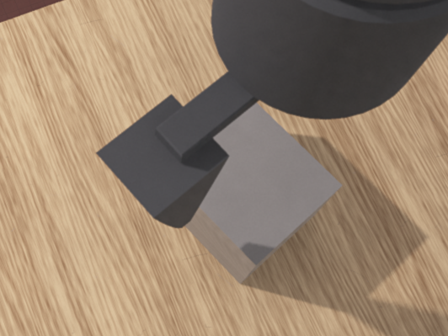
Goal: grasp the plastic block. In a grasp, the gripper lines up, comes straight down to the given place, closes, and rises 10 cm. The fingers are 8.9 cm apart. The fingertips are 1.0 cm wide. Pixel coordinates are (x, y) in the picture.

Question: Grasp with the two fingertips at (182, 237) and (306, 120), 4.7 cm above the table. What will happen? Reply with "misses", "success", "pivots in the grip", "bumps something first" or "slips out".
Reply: success
